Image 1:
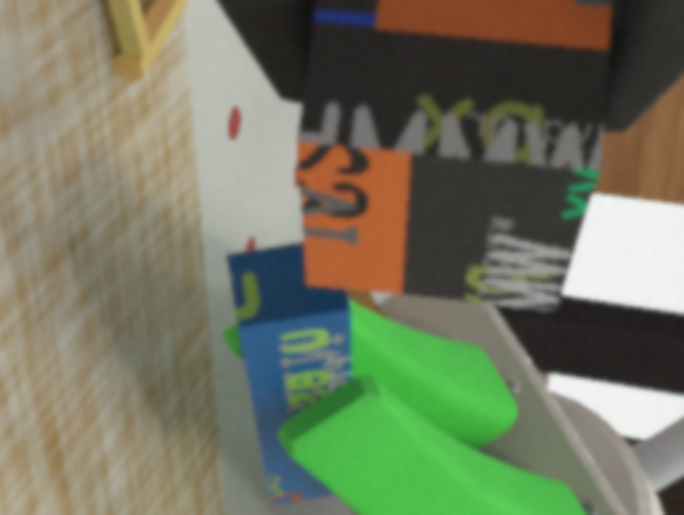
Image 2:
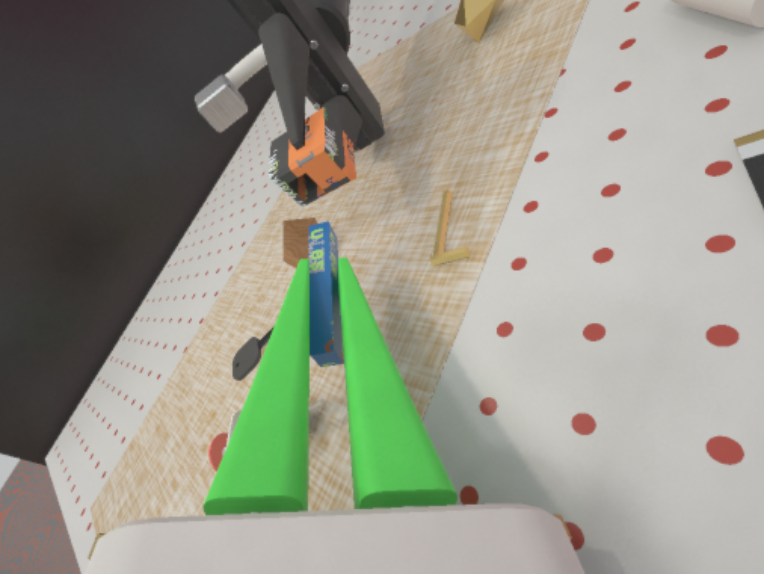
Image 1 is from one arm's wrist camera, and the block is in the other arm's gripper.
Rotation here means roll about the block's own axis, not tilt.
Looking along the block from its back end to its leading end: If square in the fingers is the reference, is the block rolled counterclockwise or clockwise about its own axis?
counterclockwise
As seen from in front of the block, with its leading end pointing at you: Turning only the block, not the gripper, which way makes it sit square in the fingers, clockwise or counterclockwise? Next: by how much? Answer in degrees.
18° counterclockwise
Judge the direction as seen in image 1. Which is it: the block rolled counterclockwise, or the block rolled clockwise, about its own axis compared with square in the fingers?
clockwise
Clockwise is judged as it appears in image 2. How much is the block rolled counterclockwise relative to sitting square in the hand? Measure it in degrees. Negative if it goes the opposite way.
18
